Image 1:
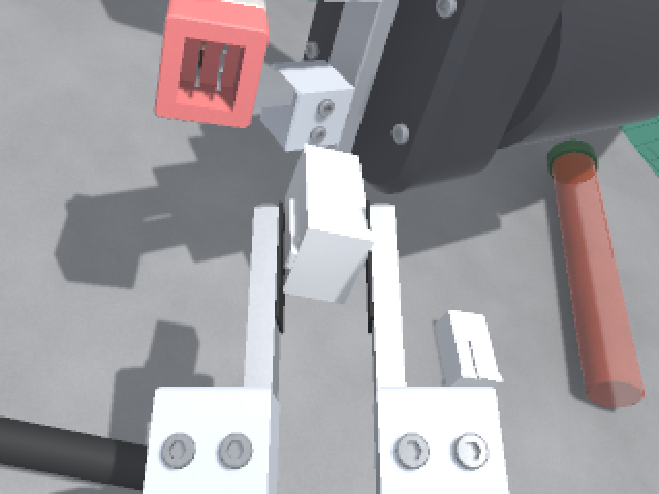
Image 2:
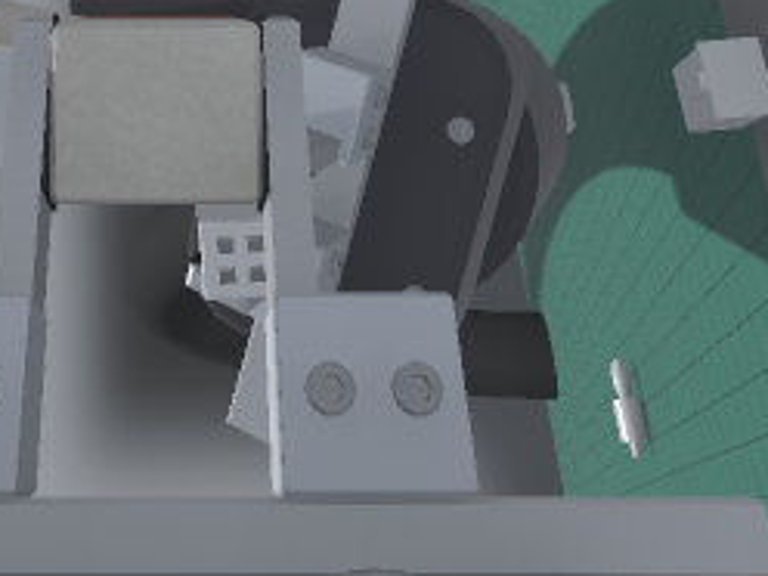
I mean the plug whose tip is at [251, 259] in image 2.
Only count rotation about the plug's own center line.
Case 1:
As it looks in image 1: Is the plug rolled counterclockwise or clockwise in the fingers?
Clockwise

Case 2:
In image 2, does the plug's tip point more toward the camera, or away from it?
Toward
